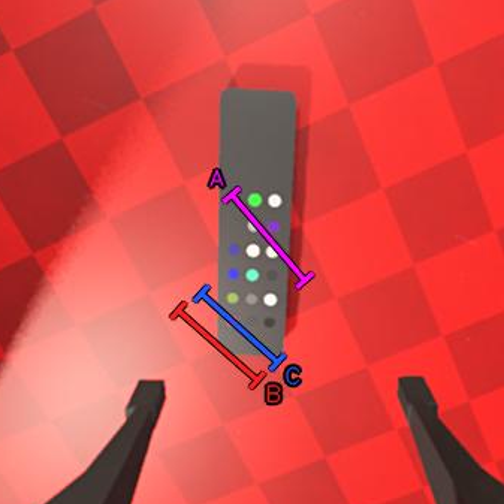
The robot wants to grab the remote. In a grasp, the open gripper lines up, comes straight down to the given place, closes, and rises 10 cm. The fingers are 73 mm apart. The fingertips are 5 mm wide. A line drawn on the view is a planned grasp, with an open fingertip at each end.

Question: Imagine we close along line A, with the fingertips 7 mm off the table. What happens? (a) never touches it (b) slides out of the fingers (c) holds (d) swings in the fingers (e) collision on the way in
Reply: e
